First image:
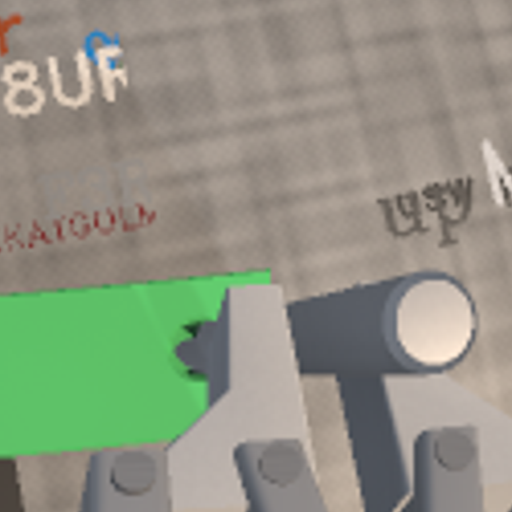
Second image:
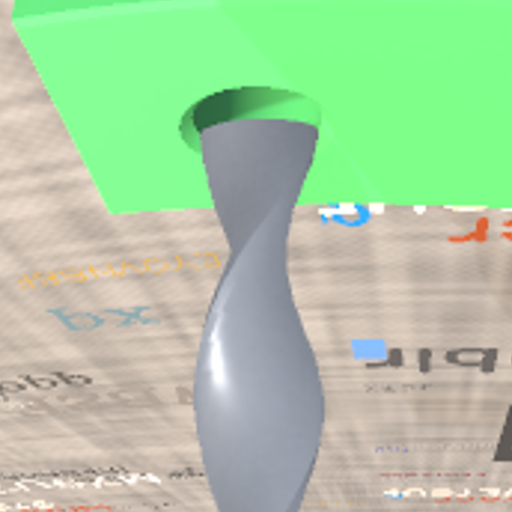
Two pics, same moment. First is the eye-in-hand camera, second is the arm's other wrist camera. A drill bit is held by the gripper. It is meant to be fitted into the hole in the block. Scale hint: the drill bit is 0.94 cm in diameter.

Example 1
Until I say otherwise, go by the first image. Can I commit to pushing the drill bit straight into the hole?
Yes. It's lined up and straight, so slide it straight in.
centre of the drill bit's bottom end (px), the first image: [198, 348]
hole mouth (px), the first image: [199, 349]
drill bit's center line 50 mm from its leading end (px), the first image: [270, 341]
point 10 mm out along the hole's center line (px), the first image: [211, 348]
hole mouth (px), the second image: [257, 129]
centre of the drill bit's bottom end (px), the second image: [259, 132]
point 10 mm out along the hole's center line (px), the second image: [256, 236]
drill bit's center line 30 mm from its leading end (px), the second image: [259, 494]
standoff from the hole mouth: 0.2 mm
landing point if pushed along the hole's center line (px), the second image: [259, 131]
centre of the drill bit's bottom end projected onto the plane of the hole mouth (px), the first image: [198, 348]
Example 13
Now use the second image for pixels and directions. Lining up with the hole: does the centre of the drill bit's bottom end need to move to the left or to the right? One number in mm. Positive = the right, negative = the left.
-0.2
